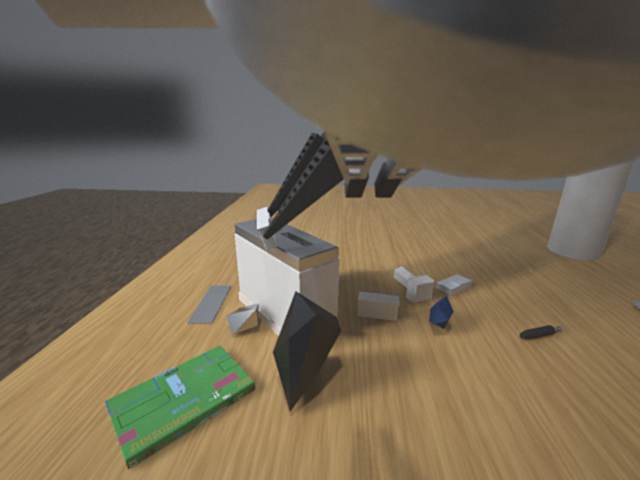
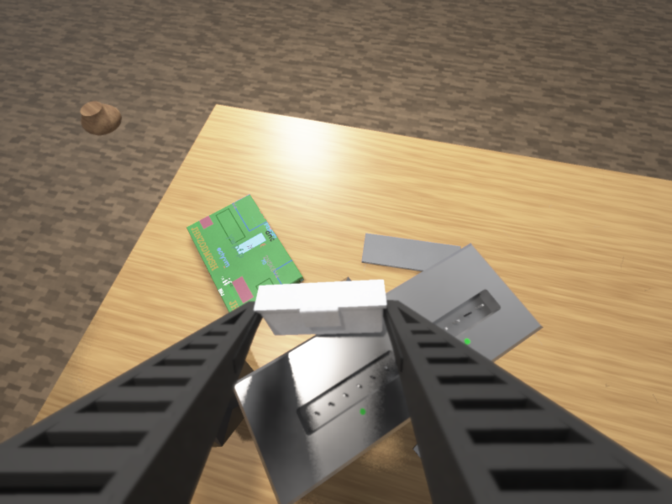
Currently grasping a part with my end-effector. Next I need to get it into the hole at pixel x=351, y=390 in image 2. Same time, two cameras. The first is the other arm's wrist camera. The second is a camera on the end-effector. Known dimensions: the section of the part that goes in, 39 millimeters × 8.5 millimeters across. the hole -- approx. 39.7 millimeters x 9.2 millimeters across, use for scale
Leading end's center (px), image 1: (270, 237)
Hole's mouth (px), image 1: (296, 238)
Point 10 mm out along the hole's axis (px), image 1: (295, 228)
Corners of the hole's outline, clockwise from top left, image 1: (279, 233), (287, 231), (314, 244), (305, 246)
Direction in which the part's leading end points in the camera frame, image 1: [0.26, 0.84, 0.47]
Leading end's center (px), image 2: (327, 323)
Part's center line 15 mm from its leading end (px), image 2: (321, 302)
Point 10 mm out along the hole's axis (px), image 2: (352, 392)
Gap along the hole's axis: 5.2 mm
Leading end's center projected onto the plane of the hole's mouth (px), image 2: (328, 325)
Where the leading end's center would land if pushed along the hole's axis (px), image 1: (270, 243)
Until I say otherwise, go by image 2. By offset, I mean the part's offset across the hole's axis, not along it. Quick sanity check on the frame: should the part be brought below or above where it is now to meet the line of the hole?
Below
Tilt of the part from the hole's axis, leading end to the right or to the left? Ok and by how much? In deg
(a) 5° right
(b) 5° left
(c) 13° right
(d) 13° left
a
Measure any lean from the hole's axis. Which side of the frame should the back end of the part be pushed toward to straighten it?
Right
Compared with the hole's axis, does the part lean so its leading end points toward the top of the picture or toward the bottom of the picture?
Down
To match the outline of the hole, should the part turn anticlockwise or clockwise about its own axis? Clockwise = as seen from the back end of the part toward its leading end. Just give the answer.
Anticlockwise
